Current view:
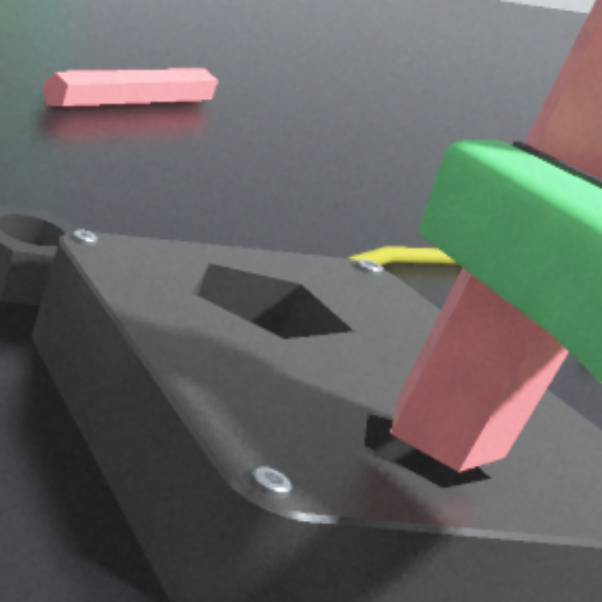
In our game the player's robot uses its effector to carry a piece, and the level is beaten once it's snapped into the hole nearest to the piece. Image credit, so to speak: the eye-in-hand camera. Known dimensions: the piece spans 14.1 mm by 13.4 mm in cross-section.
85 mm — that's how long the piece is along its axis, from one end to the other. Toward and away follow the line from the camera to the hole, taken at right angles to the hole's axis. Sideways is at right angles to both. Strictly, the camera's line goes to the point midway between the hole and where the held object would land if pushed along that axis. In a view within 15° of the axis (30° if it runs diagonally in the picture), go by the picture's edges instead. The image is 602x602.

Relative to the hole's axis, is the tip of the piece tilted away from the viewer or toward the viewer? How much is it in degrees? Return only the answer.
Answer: 9 degrees away
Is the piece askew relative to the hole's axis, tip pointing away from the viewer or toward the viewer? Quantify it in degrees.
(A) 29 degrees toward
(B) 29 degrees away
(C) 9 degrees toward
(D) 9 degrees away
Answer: D
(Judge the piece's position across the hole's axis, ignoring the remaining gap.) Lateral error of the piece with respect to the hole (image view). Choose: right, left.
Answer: Right
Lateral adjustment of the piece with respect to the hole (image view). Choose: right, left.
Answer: Left
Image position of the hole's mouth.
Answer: [420, 450]
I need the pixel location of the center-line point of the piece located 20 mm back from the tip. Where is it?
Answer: [500, 326]
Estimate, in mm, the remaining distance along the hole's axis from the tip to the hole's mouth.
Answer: 4.0 mm
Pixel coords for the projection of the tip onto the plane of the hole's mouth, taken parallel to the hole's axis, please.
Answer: [430, 456]
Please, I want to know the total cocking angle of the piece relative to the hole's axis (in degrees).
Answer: 9
